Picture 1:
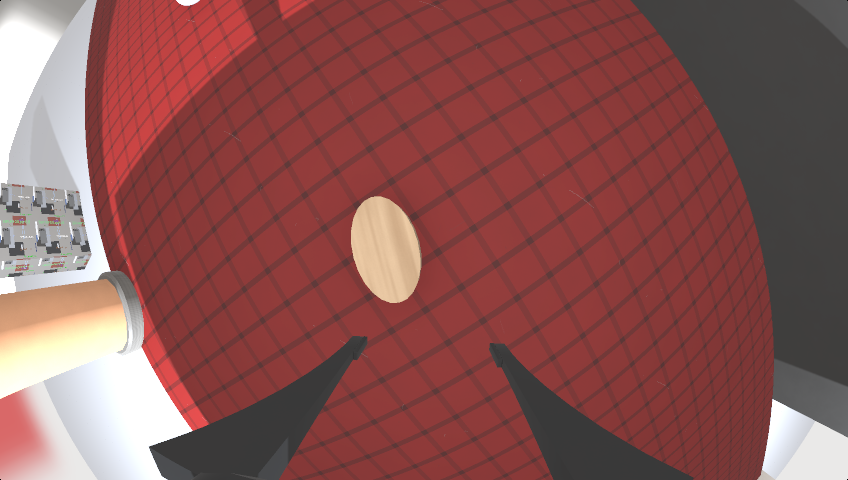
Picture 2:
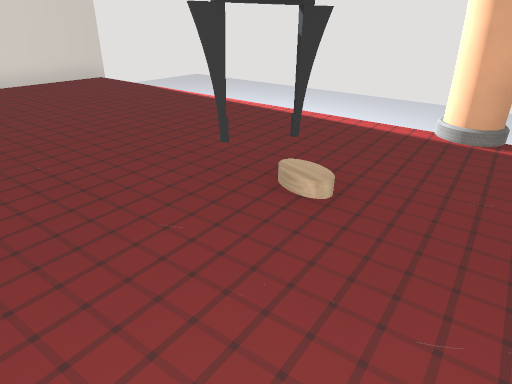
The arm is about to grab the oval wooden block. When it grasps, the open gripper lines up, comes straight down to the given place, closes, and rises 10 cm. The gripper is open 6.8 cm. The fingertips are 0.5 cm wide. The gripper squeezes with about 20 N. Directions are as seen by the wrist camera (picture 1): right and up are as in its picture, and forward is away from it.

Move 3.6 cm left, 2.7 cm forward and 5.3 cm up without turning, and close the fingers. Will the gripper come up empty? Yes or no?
No
